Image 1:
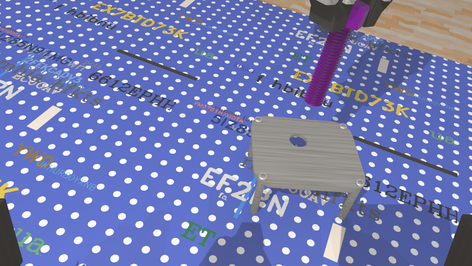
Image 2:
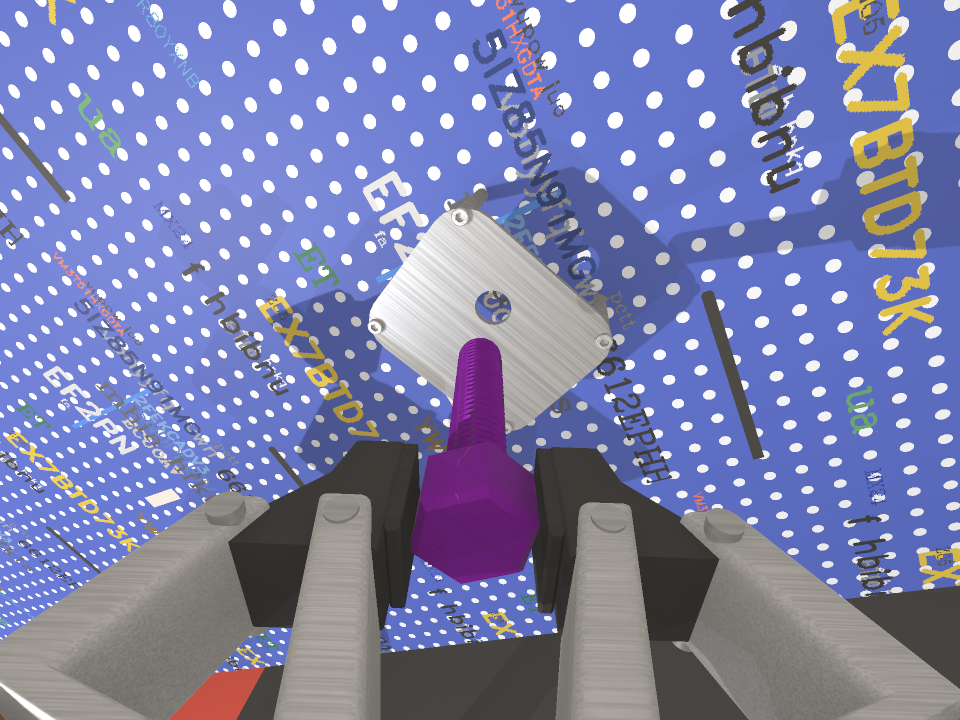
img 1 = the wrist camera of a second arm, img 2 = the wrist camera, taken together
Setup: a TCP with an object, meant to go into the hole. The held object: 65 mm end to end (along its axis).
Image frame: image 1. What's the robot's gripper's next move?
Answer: Swing the object's rear end 3° to the left and 9° nearer to the camera, pivoting on its tip. Shift the object 1.0 mm to the left and 1.4 mm nearer to the camera. Then slide it straight in.
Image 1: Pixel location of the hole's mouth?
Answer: (298, 140)
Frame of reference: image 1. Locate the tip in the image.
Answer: (312, 101)
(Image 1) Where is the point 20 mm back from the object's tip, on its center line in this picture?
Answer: (323, 74)
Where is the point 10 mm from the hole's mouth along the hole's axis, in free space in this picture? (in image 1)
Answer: (301, 129)
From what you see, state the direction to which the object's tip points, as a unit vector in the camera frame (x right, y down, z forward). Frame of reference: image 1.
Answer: [-0.21, 0.79, 0.58]
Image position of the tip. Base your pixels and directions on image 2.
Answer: (480, 356)
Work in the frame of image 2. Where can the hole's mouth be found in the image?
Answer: (493, 307)
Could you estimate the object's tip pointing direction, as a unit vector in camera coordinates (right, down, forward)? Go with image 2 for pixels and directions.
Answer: [0.02, -0.45, 0.89]
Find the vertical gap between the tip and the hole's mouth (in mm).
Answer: 34.2
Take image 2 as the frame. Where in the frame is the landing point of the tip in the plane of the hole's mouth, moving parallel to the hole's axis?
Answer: (497, 308)
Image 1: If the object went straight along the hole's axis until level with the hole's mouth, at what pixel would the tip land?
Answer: (300, 139)
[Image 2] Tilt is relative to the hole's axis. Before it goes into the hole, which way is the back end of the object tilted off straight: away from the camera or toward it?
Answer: The back end is tilted 6° toward the camera.
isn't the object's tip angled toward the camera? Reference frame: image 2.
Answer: no
